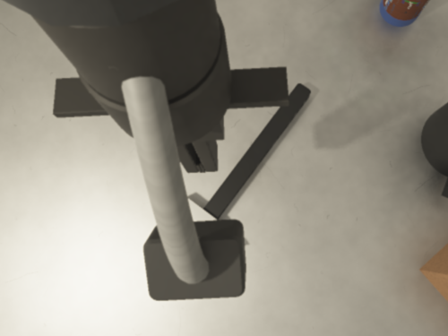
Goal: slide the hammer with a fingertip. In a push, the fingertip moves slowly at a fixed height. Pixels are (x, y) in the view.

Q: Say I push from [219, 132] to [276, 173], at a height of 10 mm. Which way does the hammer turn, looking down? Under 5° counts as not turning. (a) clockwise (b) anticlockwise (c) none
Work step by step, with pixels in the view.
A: In the view, it goes mostly right.
The center of mass is at [209, 211].
The push's line passes above the center of mass.
Pushing right, above the center of mass, turns it clockwise.
Answer: a
